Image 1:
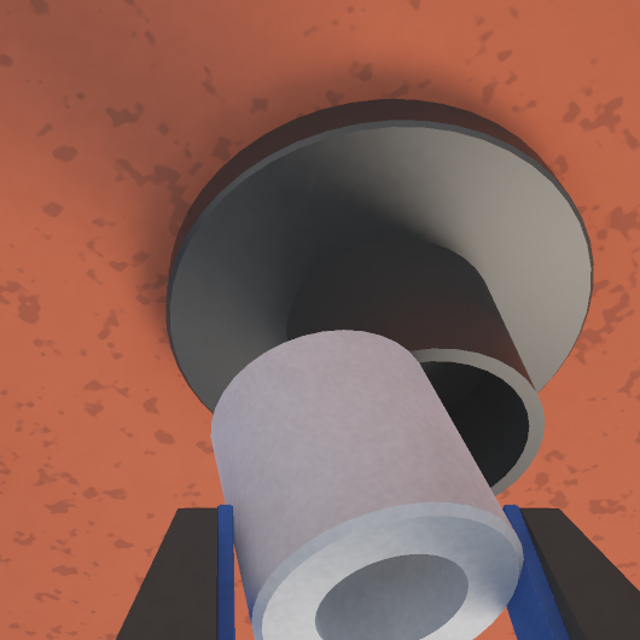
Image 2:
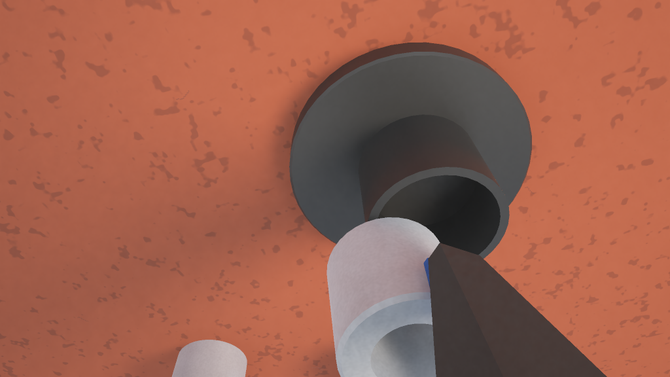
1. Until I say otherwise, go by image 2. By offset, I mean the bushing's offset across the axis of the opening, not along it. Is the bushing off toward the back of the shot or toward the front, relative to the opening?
Toward the back

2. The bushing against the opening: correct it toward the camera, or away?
toward the camera

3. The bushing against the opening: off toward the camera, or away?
away

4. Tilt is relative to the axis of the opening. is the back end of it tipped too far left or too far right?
right

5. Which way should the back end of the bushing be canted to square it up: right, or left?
It should be canted left.

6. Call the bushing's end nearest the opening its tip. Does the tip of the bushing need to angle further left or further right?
Further right

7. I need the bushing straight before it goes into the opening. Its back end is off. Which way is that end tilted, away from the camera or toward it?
Toward the camera.

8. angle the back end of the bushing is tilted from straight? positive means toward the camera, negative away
+8°

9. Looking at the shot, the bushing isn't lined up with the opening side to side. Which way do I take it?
Right
